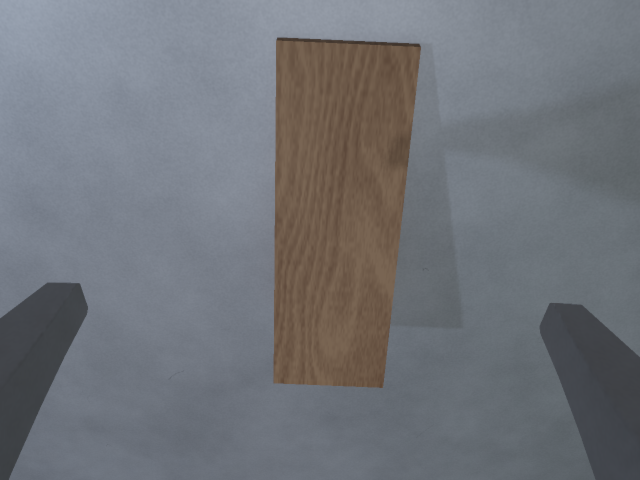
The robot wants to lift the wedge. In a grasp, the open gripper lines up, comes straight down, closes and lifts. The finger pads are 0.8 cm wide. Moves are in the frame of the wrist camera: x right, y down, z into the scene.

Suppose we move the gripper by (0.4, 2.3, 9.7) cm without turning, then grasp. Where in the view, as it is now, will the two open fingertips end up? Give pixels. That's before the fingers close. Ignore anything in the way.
(216, 326) and (438, 335)

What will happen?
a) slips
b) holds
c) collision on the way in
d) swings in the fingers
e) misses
b

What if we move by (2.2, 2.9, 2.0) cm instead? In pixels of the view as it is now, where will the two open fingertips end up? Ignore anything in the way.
(225, 416) and (600, 431)

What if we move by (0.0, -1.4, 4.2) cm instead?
(159, 227) and (472, 240)
